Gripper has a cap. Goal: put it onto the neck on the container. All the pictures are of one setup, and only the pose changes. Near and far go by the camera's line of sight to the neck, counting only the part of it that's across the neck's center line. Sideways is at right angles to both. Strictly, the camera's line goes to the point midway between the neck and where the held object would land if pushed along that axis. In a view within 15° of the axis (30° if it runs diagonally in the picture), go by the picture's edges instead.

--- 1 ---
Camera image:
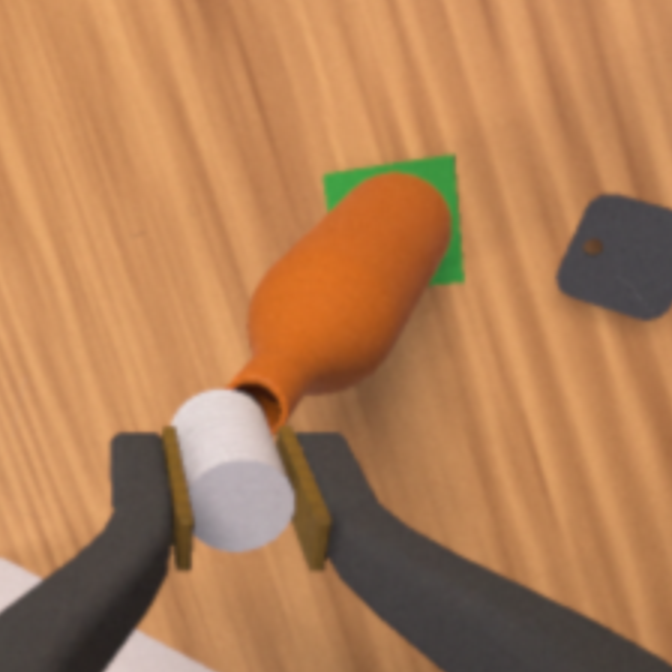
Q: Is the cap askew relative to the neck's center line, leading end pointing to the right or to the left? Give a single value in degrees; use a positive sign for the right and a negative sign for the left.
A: -24
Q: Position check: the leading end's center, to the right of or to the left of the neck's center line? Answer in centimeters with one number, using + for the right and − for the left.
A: -0.19
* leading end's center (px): (218, 431)
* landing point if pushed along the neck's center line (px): (243, 400)

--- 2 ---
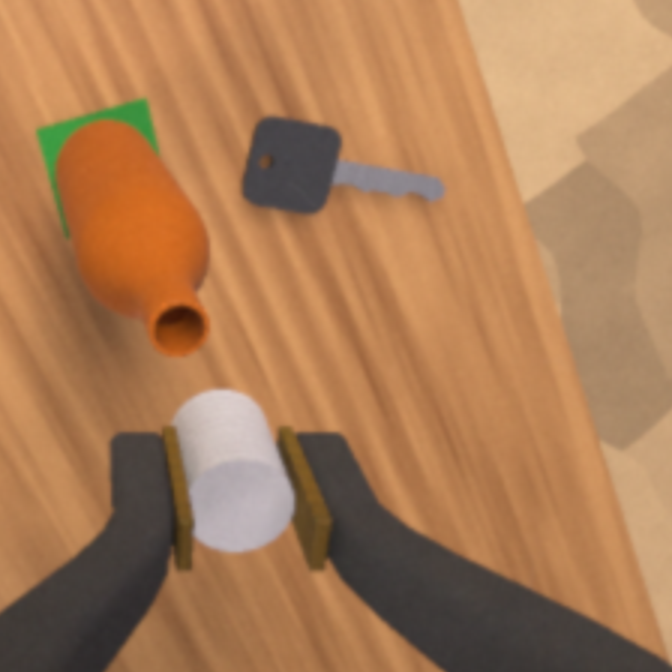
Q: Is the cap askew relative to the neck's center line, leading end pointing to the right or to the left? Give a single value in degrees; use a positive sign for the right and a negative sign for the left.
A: +4
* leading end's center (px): (218, 431)
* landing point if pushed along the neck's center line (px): (183, 354)

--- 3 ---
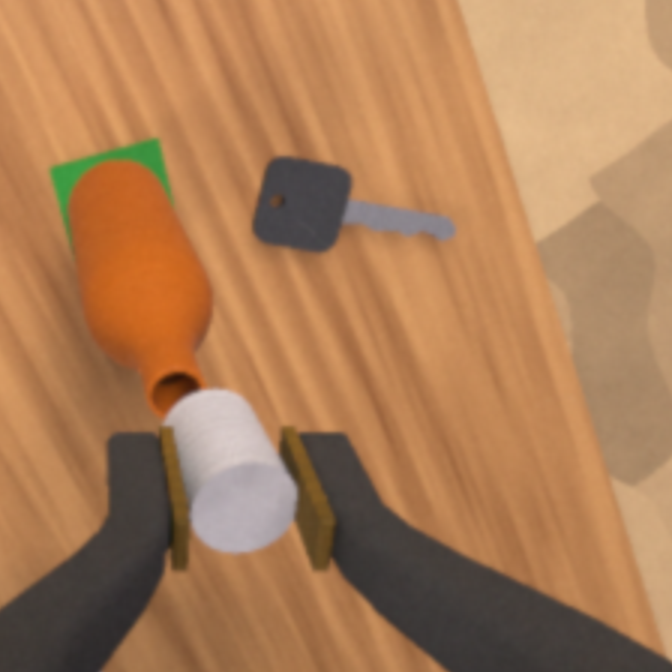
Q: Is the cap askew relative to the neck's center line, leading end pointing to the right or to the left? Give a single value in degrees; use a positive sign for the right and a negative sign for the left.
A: -3
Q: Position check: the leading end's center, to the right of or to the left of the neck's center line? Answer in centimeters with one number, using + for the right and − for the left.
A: +0.29
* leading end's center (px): (208, 430)
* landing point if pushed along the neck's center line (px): (181, 354)
